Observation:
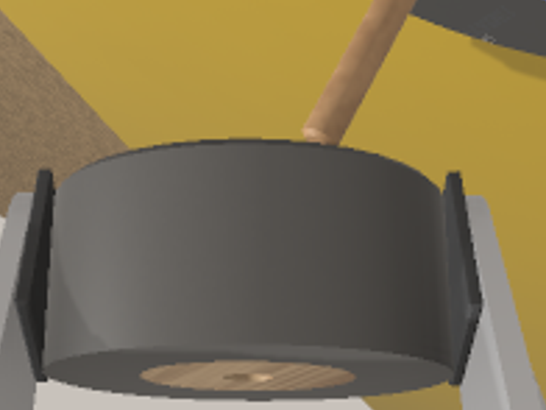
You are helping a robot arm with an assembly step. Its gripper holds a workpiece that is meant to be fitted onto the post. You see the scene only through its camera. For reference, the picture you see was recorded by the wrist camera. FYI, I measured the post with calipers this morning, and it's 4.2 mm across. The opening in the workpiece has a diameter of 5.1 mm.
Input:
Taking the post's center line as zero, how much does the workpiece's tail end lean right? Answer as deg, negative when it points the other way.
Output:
+28

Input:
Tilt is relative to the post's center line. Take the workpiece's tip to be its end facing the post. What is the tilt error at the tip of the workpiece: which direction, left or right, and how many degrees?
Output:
Left, 28°

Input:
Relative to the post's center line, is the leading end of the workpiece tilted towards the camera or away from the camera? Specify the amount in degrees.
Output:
5° away
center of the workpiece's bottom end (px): (248, 201)
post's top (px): (317, 143)
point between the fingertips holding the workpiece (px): (248, 212)
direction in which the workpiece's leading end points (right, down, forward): [0.01, -0.94, 0.34]
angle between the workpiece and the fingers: 24°
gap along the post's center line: 9.2 mm
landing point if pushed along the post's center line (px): (289, 128)
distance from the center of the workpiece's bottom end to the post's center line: 3.4 mm
